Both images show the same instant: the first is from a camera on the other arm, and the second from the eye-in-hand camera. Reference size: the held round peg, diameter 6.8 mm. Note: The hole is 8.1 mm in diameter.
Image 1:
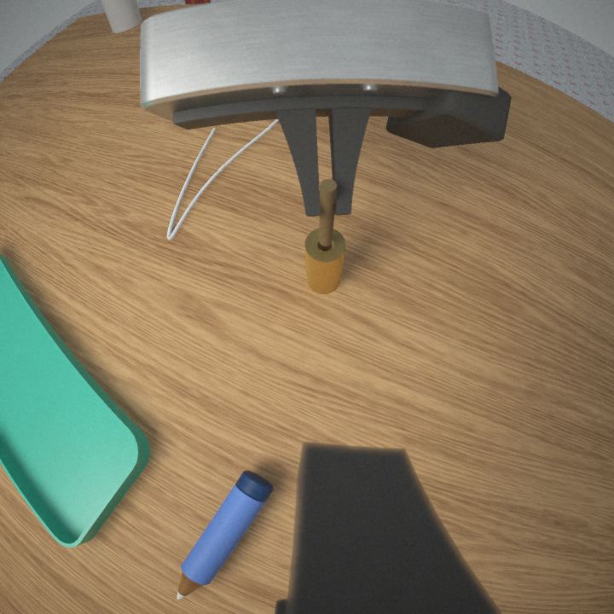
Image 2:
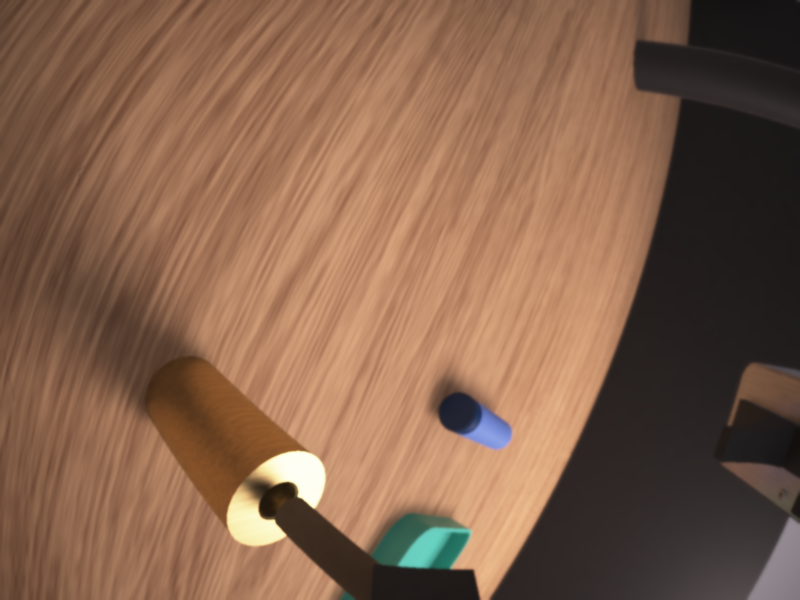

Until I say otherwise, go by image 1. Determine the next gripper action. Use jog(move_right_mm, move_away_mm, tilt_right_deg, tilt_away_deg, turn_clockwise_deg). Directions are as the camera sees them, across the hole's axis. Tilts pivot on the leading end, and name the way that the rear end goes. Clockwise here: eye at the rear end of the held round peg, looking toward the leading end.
jog(-0.1, -0.1, 0, 0, 0)
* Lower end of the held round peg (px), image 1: x=325, y=240
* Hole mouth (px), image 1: x=325, y=244
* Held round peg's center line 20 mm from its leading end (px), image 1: x=326, y=218
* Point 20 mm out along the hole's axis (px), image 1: x=326, y=222
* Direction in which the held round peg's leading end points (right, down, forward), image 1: [0.01, 0.36, 0.93]
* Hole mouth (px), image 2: x=278, y=501
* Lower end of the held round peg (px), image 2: x=290, y=512
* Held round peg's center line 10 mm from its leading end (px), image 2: x=328, y=548
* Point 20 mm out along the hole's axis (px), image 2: x=357, y=573
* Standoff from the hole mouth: 3.5 mm
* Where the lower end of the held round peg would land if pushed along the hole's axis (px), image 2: x=278, y=500
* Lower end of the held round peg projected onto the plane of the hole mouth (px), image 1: x=325, y=244
